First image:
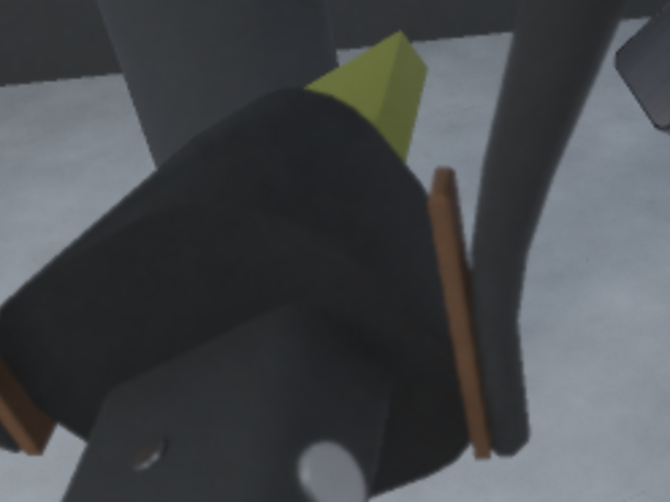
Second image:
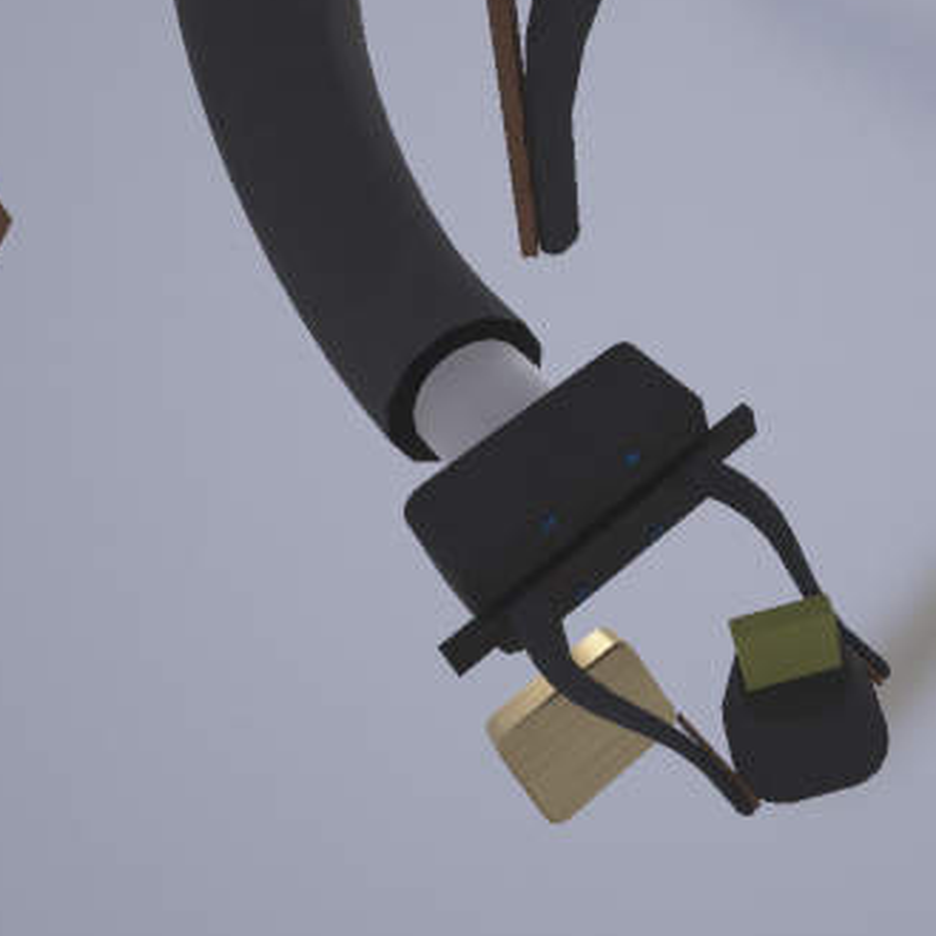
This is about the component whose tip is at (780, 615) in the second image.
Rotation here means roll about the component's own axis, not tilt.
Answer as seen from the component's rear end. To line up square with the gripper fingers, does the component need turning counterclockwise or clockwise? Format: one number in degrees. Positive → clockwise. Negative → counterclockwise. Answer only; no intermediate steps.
29
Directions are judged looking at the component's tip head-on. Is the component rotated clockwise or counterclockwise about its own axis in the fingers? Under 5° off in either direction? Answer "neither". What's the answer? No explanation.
clockwise
